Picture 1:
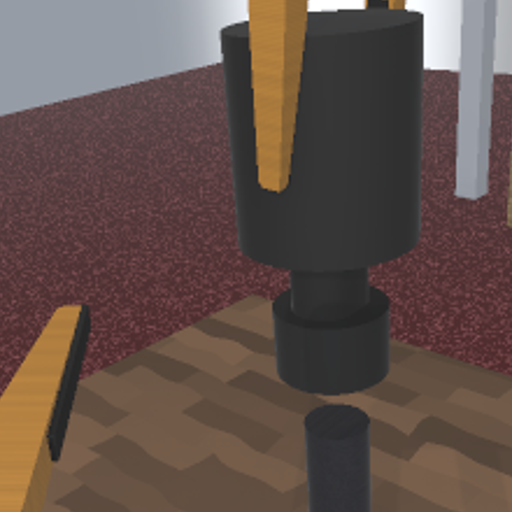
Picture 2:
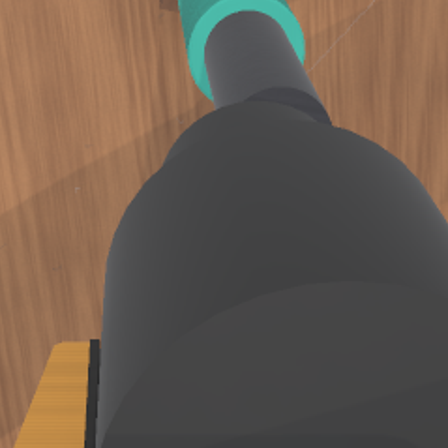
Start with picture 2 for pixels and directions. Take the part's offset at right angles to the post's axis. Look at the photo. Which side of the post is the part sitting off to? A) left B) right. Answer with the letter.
A
